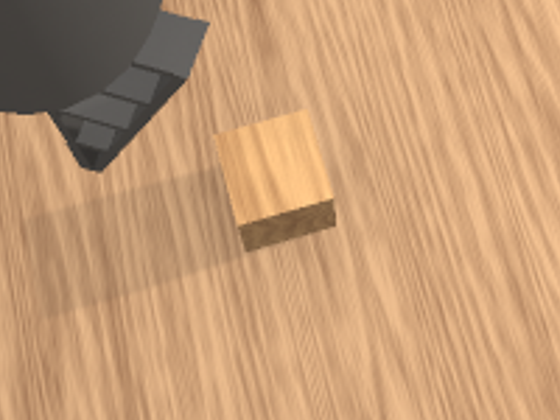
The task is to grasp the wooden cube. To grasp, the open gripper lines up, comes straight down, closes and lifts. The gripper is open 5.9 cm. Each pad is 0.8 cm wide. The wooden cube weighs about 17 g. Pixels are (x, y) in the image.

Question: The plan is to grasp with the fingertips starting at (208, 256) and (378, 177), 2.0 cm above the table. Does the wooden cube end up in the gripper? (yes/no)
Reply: yes
